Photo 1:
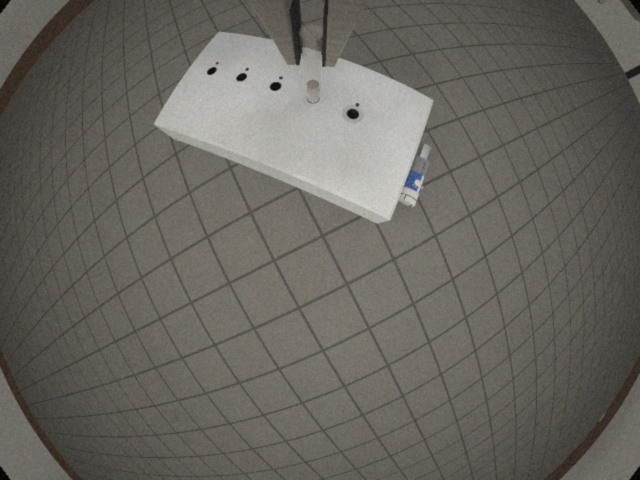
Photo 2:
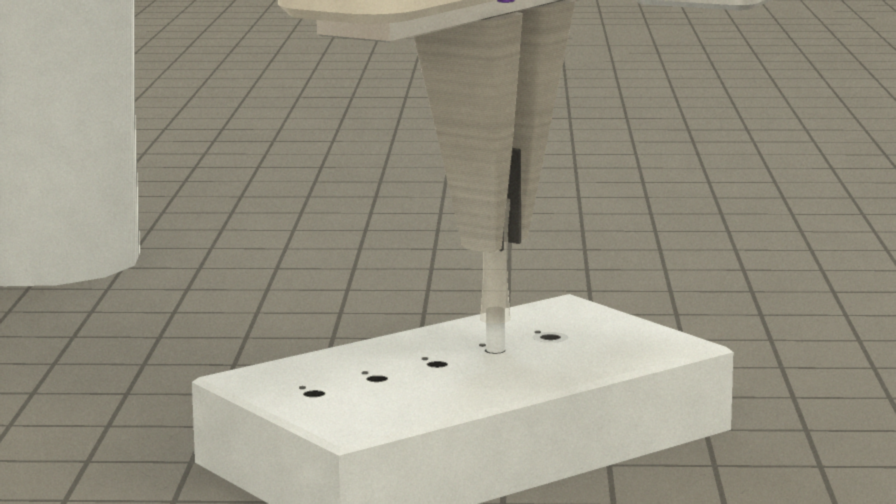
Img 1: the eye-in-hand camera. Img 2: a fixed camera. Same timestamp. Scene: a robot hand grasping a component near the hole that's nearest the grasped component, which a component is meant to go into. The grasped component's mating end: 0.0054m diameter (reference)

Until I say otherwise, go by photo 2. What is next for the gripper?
It's lined up and straight, so push it straight in.
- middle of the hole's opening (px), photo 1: x=313, y=98
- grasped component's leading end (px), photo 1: x=313, y=98
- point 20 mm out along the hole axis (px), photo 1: x=312, y=73
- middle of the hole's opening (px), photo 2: x=495, y=350
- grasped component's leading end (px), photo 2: x=495, y=350
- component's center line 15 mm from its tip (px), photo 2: x=495, y=300
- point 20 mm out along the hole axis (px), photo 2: x=495, y=284
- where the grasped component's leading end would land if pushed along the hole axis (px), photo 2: x=495, y=350
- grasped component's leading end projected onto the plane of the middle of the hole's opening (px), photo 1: x=313, y=98
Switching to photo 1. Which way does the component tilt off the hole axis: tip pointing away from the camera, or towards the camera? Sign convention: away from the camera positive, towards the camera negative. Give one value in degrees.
0
